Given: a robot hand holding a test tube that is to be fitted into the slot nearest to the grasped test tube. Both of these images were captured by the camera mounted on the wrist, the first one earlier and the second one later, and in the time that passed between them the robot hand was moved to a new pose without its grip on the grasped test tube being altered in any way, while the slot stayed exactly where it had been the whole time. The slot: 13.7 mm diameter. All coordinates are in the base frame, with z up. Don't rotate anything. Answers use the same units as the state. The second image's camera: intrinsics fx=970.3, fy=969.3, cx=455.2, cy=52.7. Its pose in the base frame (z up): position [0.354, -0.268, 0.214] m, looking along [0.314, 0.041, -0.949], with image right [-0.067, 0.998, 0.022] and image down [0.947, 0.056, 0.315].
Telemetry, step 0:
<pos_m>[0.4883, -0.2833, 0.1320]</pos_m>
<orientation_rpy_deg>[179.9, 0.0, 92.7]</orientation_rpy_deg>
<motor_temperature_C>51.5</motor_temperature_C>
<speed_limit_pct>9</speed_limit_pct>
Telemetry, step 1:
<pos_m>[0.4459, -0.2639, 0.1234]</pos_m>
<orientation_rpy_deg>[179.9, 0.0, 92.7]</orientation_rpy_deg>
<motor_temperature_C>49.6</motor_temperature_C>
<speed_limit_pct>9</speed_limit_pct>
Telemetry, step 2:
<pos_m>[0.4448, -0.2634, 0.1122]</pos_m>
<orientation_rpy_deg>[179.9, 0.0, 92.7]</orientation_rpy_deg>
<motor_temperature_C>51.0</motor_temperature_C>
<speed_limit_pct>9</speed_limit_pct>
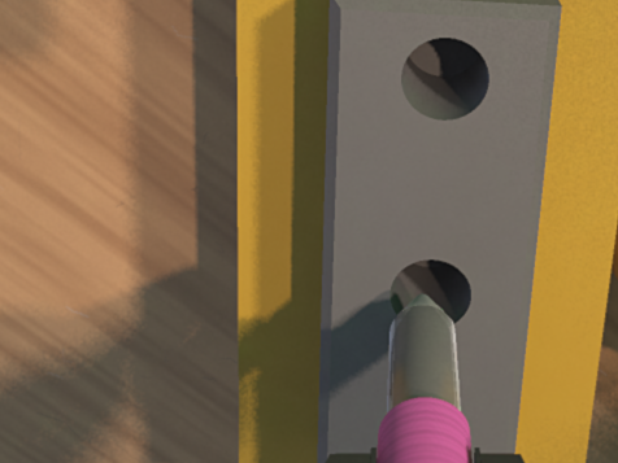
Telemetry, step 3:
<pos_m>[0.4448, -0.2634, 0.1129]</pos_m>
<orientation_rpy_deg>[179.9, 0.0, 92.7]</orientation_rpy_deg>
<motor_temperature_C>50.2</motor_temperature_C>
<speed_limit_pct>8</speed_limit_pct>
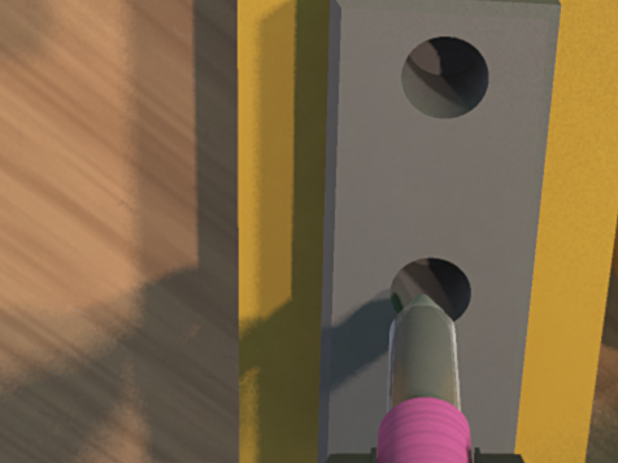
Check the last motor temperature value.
50.2 C
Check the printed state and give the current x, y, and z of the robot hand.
[0.4448, -0.2634, 0.1129]
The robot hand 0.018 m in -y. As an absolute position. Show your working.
Now at [0.4448, -0.2634, 0.1129]
Move by [0.0000, -0.0180, 0.0000]
x: 0.4448 + 0.0000 = 0.4448
y: -0.2634 - 0.0180 = -0.2814
z: 0.1129 + 0.0000 = 0.1129
Final answer: [0.4448, -0.2814, 0.1129]
